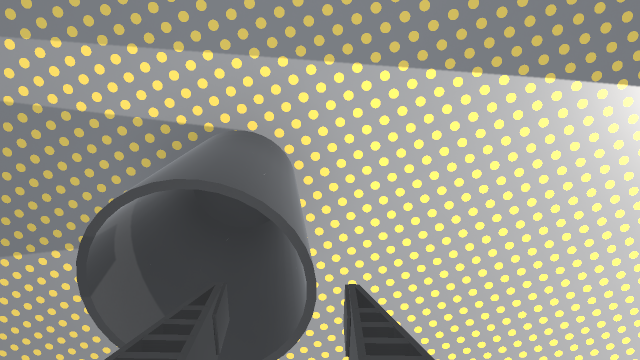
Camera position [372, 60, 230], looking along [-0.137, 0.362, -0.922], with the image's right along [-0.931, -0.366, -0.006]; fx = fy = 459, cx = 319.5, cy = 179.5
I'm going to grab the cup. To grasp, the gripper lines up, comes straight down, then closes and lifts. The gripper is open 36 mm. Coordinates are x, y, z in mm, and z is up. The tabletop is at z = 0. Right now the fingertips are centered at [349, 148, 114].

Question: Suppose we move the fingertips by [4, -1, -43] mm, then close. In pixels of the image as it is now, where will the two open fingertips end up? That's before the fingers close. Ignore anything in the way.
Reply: [240, 227] and [332, 228]

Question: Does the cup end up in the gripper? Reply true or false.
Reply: true

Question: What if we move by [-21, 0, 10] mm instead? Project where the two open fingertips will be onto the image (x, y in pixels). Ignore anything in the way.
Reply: [290, 343] and [411, 345]
